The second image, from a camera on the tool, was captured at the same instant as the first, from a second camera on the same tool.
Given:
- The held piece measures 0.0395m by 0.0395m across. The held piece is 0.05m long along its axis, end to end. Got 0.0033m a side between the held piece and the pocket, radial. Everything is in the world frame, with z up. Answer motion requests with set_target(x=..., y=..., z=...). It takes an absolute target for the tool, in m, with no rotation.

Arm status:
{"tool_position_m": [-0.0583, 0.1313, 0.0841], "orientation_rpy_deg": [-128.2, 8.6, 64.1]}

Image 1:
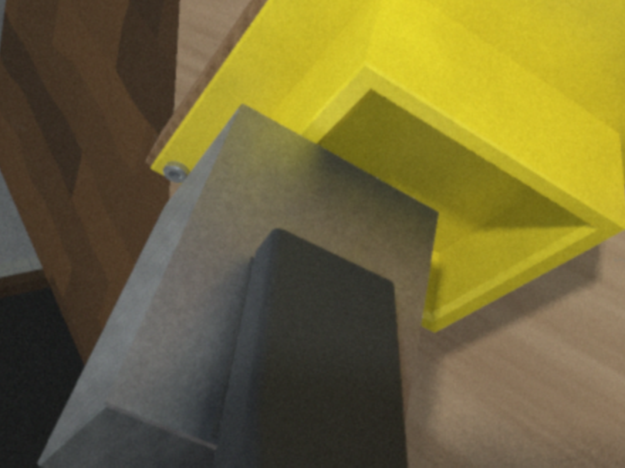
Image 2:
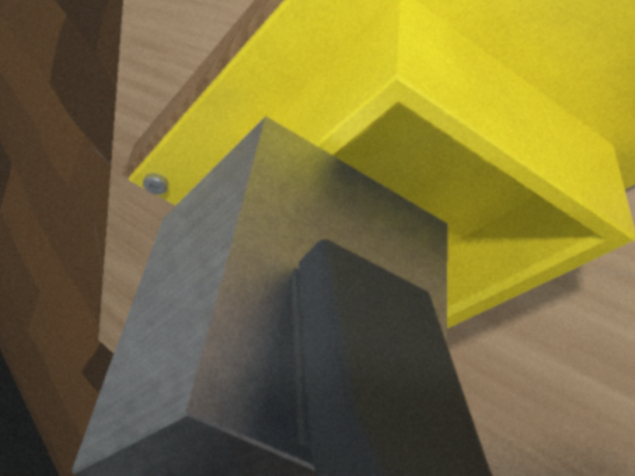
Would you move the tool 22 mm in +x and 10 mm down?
set_target(x=-0.0363, y=0.1313, z=0.0741)
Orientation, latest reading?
[-128.2, 8.6, 64.1]
